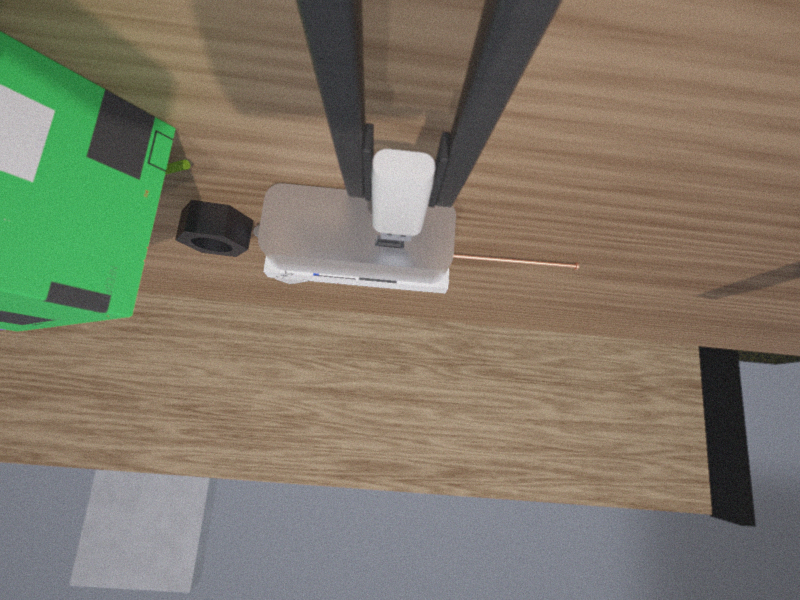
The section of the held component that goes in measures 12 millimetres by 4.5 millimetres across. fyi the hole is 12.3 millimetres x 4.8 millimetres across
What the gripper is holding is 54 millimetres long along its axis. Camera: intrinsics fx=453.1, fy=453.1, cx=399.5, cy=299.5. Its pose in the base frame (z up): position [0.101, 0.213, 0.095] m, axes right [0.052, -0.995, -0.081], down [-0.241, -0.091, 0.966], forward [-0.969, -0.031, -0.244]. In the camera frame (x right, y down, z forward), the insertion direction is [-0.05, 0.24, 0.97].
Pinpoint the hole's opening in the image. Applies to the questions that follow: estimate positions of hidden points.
[389, 242]

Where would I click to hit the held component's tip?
[396, 235]

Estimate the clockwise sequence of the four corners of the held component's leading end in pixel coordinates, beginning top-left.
[382, 228], [411, 231], [410, 241], [380, 238]

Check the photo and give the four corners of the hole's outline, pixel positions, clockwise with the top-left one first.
[376, 235], [404, 238], [403, 248], [375, 245]

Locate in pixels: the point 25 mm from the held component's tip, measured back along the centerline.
[399, 208]

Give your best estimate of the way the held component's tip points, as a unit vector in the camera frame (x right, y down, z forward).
[-0.05, 0.24, 0.97]

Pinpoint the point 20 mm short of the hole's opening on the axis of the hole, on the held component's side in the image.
[391, 223]

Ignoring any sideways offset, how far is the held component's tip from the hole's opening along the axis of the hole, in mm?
10.0 mm

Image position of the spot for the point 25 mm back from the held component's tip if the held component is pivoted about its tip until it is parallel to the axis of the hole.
[399, 208]

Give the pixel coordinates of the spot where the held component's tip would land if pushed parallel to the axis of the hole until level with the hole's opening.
[395, 244]

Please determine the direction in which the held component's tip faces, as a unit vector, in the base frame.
[-1.00, 0.00, 0.00]

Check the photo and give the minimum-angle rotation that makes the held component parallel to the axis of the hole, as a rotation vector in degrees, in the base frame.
[0, 0, 0]

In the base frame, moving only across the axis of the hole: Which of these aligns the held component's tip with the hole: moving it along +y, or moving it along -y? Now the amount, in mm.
2.3 mm +y

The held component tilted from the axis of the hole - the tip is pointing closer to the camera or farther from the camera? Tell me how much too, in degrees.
0 degrees

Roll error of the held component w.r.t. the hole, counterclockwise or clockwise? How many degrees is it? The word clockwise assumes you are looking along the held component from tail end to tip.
0 degrees

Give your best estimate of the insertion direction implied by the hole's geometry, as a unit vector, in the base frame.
[-1.00, 0.00, 0.00]
